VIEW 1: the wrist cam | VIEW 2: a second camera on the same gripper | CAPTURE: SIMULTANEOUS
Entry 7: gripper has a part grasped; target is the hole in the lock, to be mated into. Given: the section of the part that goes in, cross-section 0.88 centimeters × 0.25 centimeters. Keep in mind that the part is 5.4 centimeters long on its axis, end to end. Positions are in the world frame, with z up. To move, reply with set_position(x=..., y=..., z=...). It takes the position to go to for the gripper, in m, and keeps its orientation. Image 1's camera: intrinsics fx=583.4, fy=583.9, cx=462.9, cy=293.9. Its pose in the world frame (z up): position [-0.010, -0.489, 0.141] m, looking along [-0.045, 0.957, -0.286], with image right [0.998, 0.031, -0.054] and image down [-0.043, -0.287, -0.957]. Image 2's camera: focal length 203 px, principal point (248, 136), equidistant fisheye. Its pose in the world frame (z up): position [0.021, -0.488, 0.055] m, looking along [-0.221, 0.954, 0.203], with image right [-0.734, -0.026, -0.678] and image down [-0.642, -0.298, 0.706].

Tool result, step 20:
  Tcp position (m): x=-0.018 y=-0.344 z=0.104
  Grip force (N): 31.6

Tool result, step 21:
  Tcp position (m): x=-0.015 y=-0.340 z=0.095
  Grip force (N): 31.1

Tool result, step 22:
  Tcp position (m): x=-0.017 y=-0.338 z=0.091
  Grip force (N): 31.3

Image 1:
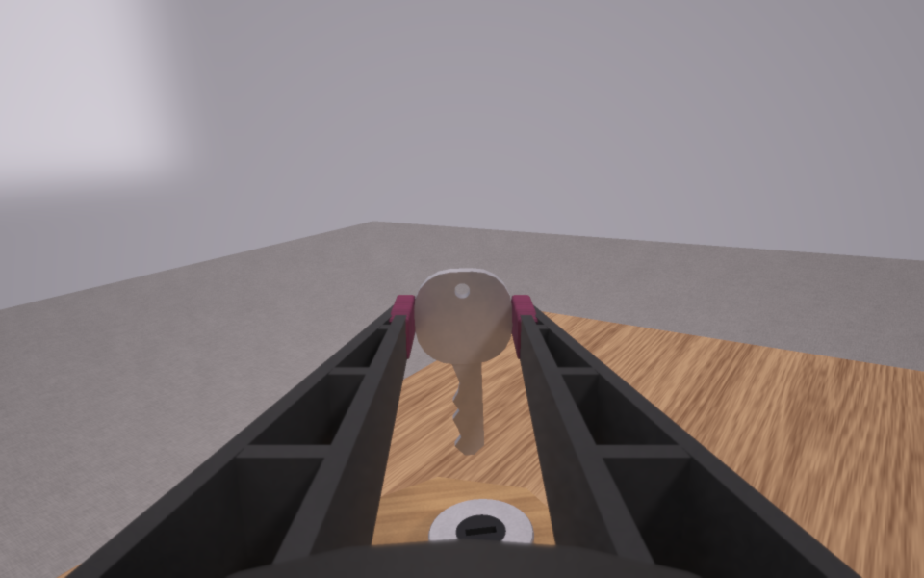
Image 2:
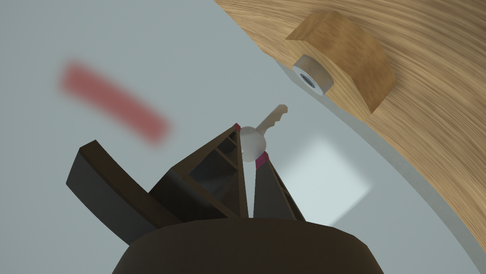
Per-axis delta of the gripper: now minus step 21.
x=-0.002 y=0.002 z=-0.004

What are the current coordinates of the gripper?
x=-0.017 y=-0.338 z=0.091

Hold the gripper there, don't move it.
set_position(x=-0.017, y=-0.338, z=0.091)
